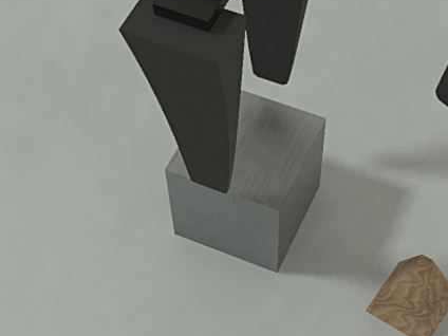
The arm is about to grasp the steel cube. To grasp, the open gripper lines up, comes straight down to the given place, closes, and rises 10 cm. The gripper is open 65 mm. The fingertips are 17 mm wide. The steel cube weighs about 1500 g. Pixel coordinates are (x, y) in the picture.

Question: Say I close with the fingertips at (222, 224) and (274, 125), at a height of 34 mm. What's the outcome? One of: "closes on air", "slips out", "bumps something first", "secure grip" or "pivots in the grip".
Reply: secure grip
